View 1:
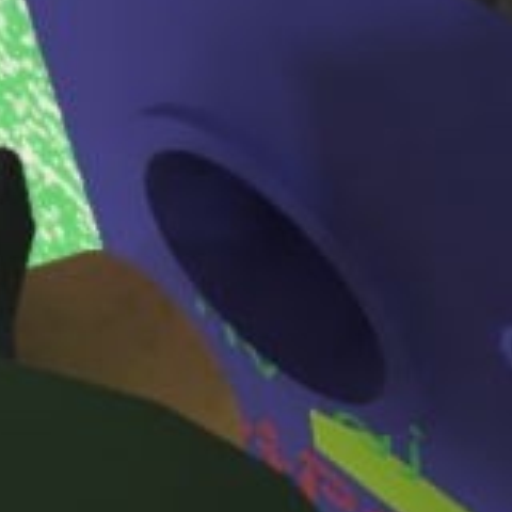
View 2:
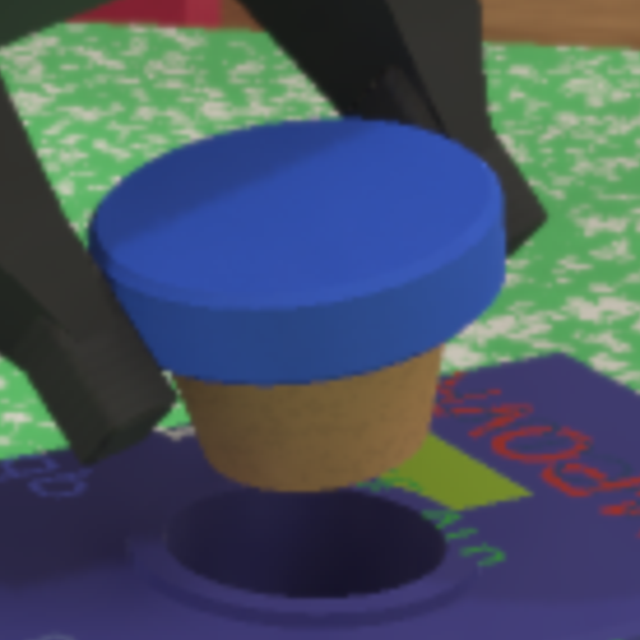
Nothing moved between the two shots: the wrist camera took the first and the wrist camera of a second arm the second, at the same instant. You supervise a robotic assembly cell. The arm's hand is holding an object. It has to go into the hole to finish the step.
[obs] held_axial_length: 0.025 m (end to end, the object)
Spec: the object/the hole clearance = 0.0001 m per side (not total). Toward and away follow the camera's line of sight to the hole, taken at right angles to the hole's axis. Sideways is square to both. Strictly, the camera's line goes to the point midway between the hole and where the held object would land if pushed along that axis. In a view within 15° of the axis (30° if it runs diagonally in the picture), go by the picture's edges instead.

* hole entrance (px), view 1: (260, 281)
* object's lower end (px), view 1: (152, 367)
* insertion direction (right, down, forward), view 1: [0.64, -0.59, 0.49]
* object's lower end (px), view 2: (315, 433)
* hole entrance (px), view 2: (304, 539)
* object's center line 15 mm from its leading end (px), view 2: (301, 295)
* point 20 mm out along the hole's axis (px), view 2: (314, 347)
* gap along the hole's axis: 12 mm
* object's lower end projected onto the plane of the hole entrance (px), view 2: (309, 543)
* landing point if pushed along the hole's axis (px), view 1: (251, 275)
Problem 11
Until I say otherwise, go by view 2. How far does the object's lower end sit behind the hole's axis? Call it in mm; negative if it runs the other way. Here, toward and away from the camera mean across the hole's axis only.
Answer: -1
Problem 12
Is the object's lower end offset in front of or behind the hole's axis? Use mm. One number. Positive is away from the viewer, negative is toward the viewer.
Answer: -1
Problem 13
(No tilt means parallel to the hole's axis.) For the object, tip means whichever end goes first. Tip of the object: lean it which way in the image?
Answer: Left
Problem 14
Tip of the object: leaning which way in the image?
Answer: Right
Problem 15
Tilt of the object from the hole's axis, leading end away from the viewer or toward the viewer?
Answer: away
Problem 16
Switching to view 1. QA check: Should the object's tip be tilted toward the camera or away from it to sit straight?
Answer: The tip should be tilted 8° toward the camera.
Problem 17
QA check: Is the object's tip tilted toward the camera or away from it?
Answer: The tip is tilted 8° away from the camera.
